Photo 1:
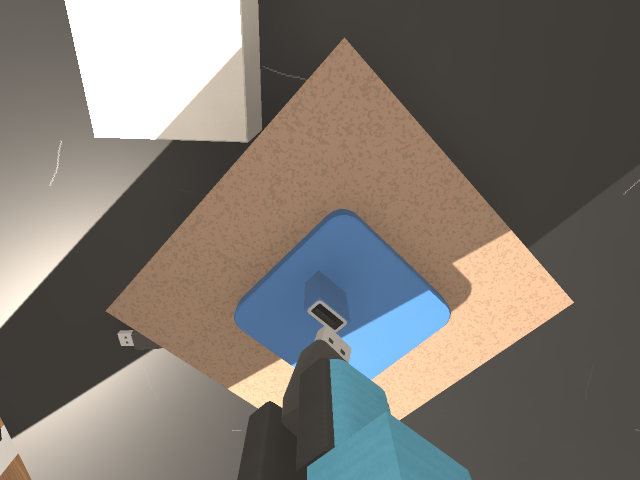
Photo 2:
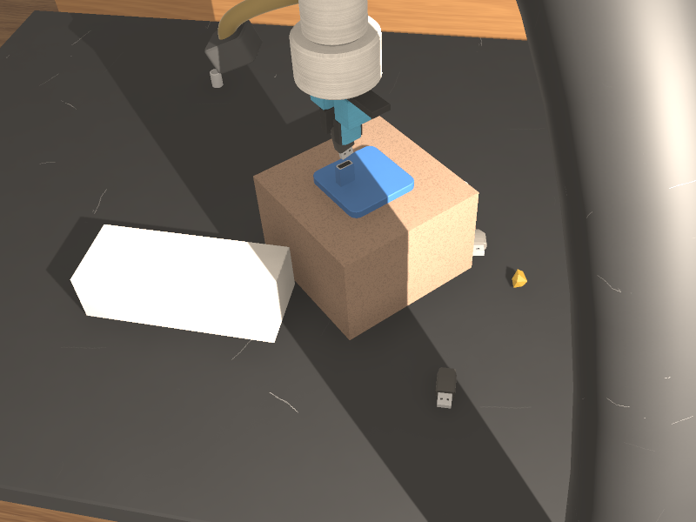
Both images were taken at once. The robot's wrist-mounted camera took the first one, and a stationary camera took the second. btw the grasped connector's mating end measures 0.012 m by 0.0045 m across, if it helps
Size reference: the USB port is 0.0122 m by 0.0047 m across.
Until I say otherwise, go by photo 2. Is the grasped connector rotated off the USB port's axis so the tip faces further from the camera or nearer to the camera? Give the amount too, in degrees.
11° further
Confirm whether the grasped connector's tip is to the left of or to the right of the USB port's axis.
Right
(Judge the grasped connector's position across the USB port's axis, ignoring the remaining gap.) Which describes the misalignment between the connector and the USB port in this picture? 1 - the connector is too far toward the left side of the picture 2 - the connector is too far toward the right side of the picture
2
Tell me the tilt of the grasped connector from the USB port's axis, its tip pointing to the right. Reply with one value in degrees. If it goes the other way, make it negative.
+7
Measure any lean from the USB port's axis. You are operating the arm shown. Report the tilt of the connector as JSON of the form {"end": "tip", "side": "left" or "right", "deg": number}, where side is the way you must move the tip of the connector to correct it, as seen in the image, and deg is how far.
{"end": "tip", "side": "left", "deg": 7}
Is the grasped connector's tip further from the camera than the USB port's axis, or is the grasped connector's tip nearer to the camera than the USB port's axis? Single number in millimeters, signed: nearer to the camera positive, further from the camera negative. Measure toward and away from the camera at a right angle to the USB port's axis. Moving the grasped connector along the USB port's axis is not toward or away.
-1.6
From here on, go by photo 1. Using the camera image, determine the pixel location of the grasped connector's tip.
[334, 339]
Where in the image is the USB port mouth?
[327, 316]
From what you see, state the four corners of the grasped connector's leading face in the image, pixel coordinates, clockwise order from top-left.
[317, 330], [326, 323], [352, 348], [342, 354]
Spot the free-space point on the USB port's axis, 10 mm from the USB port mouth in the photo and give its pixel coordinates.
[328, 335]
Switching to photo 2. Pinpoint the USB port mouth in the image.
[344, 164]
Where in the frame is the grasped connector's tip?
[346, 155]
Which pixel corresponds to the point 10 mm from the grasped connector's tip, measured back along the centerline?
[344, 147]
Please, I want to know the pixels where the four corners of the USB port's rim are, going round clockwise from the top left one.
[337, 166], [348, 160], [351, 163], [340, 168]
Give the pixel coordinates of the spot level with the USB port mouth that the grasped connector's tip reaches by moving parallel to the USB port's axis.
[347, 163]
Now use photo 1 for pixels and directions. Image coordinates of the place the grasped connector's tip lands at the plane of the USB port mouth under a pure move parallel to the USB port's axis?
[333, 321]
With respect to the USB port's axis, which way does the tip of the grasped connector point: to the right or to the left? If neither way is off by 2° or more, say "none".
Right
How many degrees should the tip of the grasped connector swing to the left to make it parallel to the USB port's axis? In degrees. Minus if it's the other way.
+12
